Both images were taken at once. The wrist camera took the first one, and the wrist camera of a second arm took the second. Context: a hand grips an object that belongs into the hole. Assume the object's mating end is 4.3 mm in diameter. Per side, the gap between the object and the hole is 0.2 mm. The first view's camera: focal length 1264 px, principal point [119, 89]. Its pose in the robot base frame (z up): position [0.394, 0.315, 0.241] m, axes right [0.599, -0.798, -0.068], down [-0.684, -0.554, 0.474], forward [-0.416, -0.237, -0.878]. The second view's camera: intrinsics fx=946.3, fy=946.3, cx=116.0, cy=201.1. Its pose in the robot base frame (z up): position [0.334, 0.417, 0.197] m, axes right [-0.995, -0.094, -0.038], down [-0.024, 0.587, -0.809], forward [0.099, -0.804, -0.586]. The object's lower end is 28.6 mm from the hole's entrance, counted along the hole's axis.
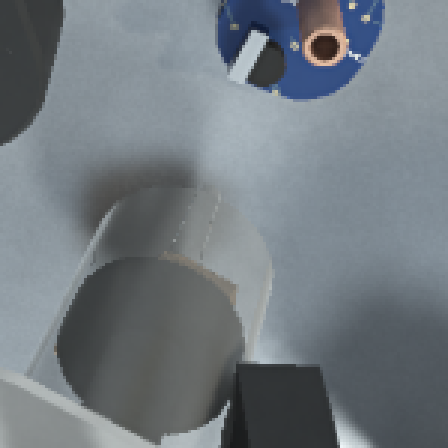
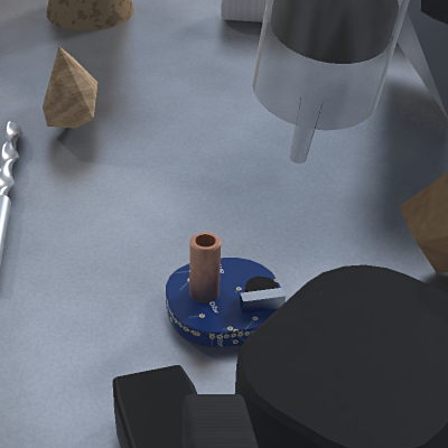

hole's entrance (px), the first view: [324, 47]
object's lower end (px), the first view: [208, 194]
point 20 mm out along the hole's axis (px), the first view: [335, 109]
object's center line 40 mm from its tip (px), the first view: [139, 374]
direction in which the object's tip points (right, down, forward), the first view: [0.26, -0.44, 0.86]
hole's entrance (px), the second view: [205, 240]
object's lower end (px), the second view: [297, 157]
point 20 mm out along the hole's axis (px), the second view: [207, 168]
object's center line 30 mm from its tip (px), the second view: [327, 35]
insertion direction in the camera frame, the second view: [0.04, 0.81, 0.59]
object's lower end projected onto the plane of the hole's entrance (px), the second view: [288, 266]
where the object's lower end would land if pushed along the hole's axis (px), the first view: [209, 97]
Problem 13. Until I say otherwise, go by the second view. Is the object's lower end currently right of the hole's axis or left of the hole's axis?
right
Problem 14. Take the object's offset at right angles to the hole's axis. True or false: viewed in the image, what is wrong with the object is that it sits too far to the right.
True
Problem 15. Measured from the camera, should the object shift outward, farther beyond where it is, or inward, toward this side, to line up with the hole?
Outward
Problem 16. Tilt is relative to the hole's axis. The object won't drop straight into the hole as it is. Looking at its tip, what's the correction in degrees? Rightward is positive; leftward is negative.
+5.9°
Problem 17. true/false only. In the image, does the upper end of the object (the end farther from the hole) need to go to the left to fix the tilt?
true
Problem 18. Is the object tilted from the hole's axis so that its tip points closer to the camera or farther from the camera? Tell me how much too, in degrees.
farther, 9.3°
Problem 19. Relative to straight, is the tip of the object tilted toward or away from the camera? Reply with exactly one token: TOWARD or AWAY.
AWAY
